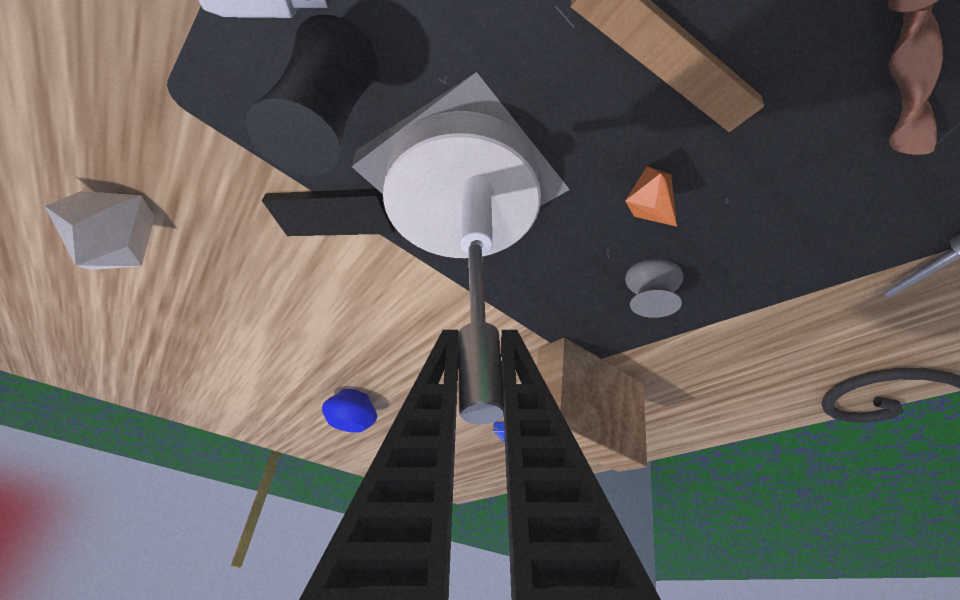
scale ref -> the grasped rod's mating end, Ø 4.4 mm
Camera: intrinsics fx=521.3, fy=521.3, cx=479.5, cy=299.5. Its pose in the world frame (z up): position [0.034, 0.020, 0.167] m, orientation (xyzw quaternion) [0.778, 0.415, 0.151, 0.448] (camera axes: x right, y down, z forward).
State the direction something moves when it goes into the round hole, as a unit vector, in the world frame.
[0.00, -0.18, -0.98]
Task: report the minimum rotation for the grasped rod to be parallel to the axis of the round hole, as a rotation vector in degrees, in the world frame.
[2, -1, 0]
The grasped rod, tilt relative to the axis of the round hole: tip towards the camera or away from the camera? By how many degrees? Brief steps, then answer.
If it were straight, the grasped rod would be seen about 44° from end-on
It's seen about 44° from end-on
Its rear end leans 44 - 44 = 0°
=> 0°
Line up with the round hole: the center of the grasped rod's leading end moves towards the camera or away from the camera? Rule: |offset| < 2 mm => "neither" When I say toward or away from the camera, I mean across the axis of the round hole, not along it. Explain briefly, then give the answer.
Tip at [474, 249], round hole at [476, 245]
Gap along the axis ≈ 8.4 mm
Pushed straight in, it lands at [475, 231]
Its miss has a component of 13.5 px towards the camera
Scale that way ≈ 2.16 px/mm
Offset = 13.5 / 2.16 = 6.2 mm
=> Away
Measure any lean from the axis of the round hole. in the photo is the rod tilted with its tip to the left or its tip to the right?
left
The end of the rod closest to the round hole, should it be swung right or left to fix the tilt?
It should be swung right.
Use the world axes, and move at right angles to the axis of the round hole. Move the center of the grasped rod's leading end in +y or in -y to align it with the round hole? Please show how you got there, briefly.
Move right ≈ 0.6 mm, along [0.62, 0.78, -0.14]
Move away from the camera ≈ 6.2 mm, along [0.79, -0.61, 0.11]
y: 0.6 × 0.78 + 6.2 × -0.61 = -3.3 mm
=> -y
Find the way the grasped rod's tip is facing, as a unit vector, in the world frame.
[-0.02, -0.20, -0.98]
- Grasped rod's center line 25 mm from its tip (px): [477, 308]
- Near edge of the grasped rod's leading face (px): [474, 244]
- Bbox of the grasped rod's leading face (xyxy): [468, 244, 481, 253]
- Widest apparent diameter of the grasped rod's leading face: 14 px
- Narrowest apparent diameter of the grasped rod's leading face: 10 px
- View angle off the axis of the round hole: 44°
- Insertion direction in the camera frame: [0.00, -0.76, 0.64]
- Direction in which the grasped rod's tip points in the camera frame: [-0.04, -0.76, 0.65]
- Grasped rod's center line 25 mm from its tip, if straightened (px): [474, 308]
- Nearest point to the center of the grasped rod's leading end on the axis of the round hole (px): [476, 262]
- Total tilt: 2°
